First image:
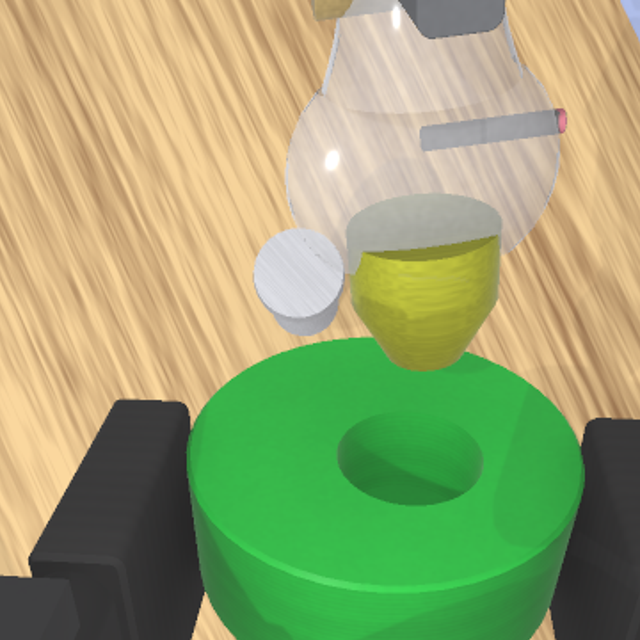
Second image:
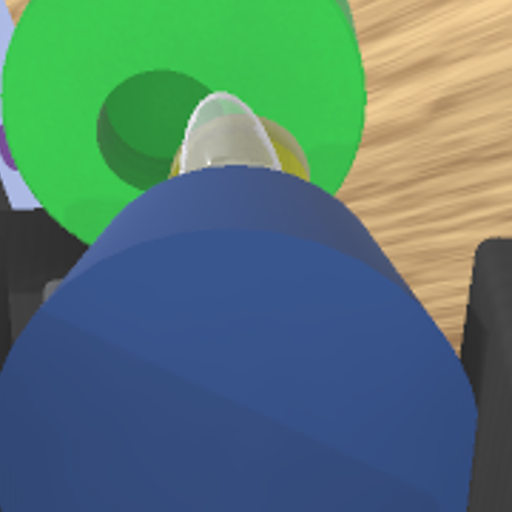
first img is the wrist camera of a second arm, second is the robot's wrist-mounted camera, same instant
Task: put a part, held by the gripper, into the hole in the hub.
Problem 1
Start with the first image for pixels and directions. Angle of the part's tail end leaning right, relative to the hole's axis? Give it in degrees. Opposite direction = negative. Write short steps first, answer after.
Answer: Tip at (424, 349)
30 mm back along its center line: (419, 35)
If it were straight, that would be at (457, 34)
The difference has a component of 37.2 px left
At about 12.37 px/mm, that's 37.2 / 12.37 = 3.0 mm
Its tail end leans asin(3.0 / 30) = 6° that way, so its tip points right
Answer: -6
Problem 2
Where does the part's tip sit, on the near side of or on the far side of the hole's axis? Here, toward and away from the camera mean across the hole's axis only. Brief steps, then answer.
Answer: The first image: tip at (424, 349), hole at (409, 455)
The second image: tip at (240, 163), hole at (161, 133)
Let g be the gap along the axis, d the offset away from the first image's camera, and s the offset to the right in the first image
s ≈ 0.5 mm
In the first image it looks 11.2 mm out along the axis: 0.77 g + 0.64 d = 11.2
In the second image it looks 9.0 mm across the axis (right is positive): 0.99 d + 0.14 s = 9.0
Solving: g = 7.0 mm, d = 9.0 mm
Answer: far side
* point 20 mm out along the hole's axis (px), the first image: (427, 279)
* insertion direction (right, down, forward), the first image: [0.00, 0.74, 0.67]
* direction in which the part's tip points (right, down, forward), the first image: [0.10, 0.75, 0.66]
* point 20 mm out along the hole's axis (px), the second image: (149, 205)
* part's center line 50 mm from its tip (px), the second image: (233, 356)
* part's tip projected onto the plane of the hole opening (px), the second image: (240, 139)
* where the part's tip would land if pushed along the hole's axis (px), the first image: (419, 404)
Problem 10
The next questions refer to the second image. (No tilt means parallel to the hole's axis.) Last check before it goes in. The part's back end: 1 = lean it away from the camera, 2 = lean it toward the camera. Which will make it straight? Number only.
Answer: 1
